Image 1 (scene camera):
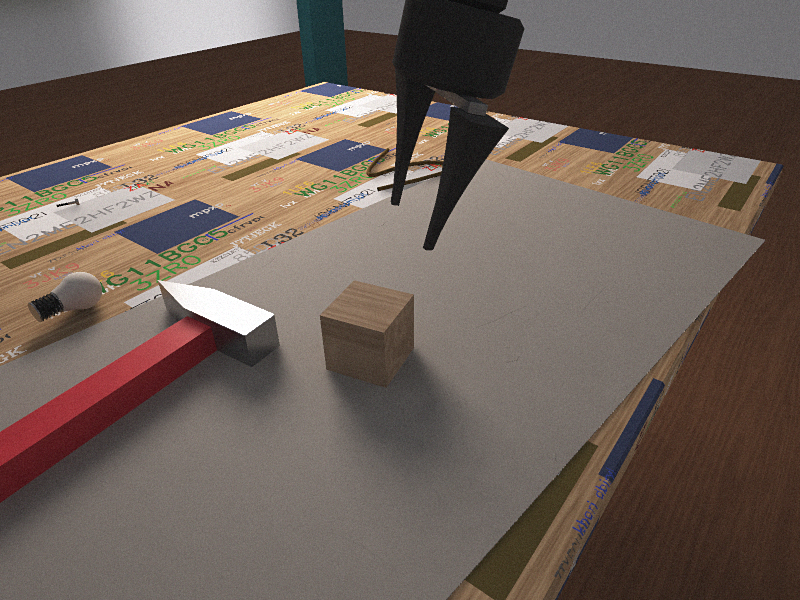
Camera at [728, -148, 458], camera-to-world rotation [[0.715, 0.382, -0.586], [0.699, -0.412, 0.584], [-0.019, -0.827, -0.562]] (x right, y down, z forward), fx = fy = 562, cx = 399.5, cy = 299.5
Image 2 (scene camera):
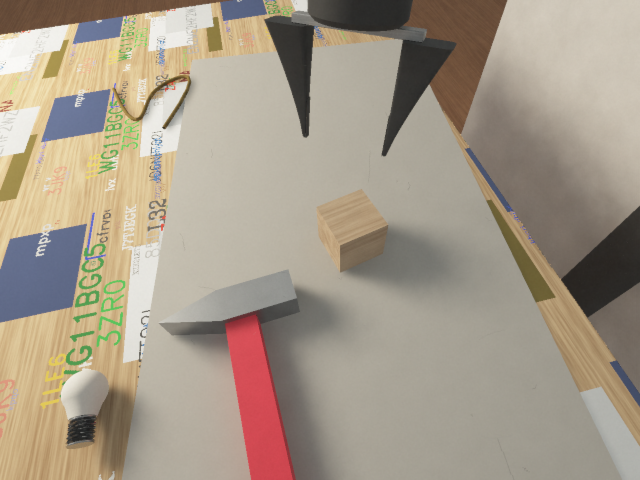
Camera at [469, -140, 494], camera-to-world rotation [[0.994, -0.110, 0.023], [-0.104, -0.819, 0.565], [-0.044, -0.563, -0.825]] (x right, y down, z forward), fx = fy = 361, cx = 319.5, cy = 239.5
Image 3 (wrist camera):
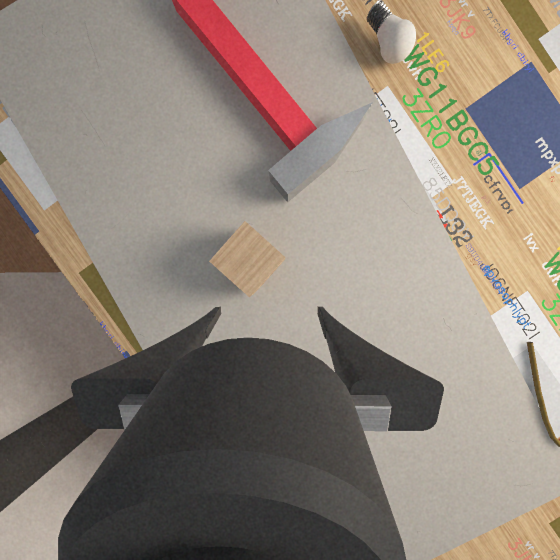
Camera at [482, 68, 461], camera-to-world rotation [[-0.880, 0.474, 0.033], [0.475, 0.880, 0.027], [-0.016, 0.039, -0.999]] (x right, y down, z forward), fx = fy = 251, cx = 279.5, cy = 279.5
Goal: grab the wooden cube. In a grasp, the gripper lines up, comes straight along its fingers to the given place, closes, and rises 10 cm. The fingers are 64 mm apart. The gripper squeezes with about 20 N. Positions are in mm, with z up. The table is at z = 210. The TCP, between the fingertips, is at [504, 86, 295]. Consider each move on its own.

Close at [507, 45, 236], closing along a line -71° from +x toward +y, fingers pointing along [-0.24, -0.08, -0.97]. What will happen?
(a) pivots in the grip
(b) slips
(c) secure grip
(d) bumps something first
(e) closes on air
c

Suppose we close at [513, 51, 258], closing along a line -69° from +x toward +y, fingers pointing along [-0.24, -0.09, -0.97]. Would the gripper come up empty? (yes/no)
yes

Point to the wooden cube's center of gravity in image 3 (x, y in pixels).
[250, 260]
